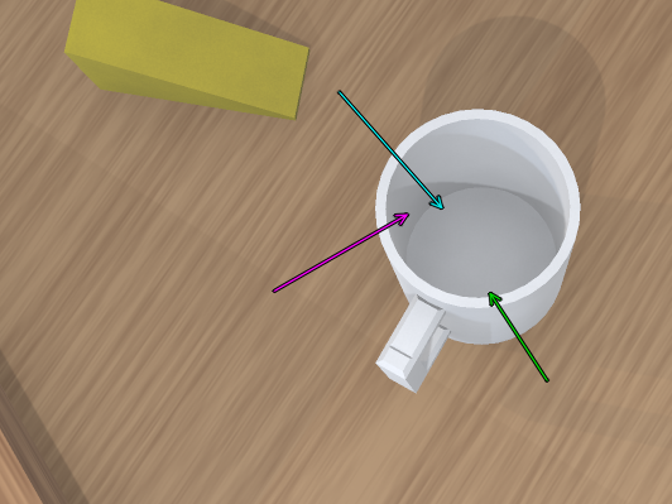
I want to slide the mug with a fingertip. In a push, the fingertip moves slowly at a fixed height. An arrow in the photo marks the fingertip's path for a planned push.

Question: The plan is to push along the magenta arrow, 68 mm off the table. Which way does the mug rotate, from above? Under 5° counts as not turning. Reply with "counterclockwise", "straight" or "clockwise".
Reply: clockwise
